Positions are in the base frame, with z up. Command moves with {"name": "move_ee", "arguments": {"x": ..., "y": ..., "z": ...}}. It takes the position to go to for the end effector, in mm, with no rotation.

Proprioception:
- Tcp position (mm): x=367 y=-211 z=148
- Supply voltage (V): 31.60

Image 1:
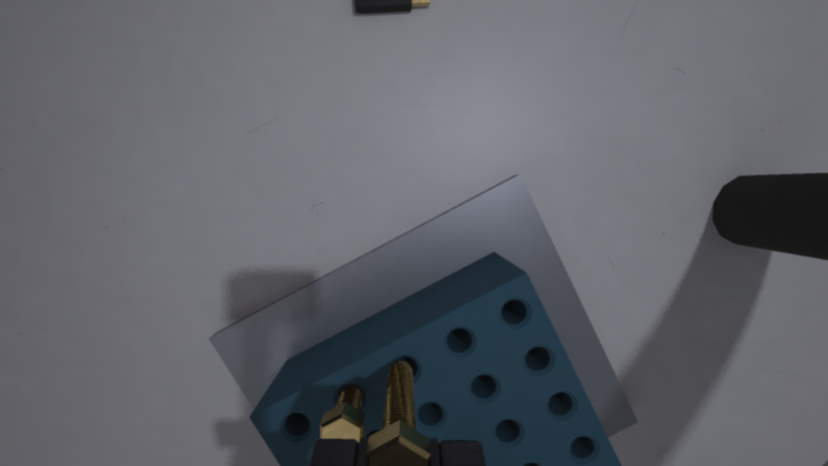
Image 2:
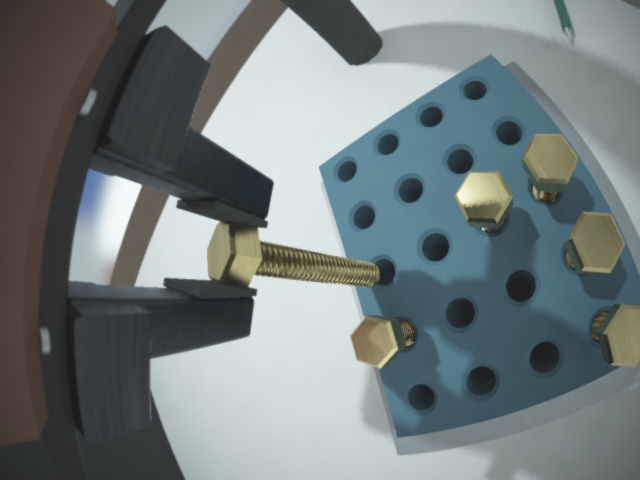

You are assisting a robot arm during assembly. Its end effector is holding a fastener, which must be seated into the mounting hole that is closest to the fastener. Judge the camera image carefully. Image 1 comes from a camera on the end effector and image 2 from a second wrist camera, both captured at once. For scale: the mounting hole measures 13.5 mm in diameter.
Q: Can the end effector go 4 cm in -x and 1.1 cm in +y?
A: {"name": "move_ee", "arguments": {"x": 327, "y": -200, "z": 148}}
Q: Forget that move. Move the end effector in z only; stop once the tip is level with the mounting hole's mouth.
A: {"name": "move_ee", "arguments": {"x": 367, "y": -211, "z": 141}}
